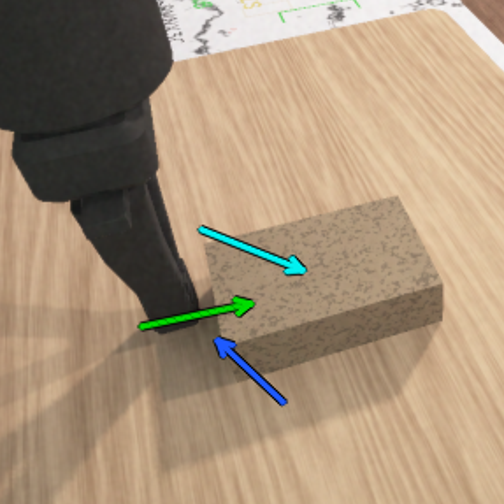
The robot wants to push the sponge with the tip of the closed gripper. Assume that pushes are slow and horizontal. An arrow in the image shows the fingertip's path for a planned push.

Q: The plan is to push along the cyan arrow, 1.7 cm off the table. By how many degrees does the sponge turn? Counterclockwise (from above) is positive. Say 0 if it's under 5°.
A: 11
